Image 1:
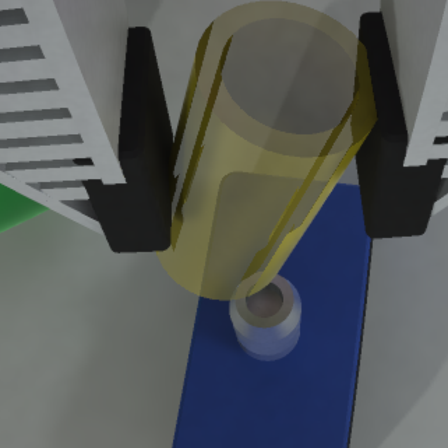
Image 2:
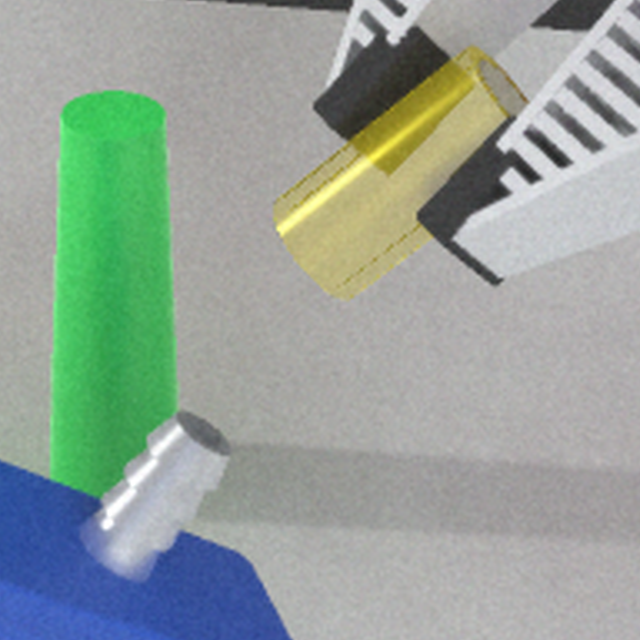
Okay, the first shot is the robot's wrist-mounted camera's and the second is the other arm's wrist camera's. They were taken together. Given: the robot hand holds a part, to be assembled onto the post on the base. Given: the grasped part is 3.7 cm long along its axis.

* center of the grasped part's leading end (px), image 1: x=219, y=237
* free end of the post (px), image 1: x=264, y=299
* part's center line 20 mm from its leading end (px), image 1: x=251, y=163
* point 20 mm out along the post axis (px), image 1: x=260, y=265
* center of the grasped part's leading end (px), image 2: x=313, y=249
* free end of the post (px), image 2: x=204, y=433
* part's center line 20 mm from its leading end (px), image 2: x=416, y=170
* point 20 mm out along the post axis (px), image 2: x=280, y=331
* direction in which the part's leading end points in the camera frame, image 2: [-0.73, 0.56, 0.39]
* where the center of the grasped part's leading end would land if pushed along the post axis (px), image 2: x=191, y=412
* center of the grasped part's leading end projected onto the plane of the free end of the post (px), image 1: x=235, y=298
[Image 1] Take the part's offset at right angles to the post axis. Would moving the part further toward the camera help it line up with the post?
Yes
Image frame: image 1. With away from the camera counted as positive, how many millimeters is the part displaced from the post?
1 mm
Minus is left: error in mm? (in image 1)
-5 mm
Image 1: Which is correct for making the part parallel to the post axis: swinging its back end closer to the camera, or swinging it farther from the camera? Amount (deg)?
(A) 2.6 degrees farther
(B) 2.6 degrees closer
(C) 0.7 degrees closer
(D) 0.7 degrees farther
B
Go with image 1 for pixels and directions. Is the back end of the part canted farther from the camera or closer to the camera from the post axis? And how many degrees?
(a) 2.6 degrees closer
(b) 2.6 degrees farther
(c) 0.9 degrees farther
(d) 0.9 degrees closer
b
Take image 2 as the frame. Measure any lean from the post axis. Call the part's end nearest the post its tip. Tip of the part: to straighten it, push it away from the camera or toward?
Toward
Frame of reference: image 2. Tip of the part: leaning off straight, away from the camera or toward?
Away
